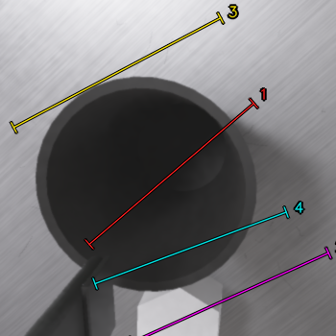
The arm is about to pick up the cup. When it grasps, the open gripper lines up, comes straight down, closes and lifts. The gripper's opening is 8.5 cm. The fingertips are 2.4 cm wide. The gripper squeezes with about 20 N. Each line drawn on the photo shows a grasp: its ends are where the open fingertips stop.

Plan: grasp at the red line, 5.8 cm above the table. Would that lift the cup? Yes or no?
Yes
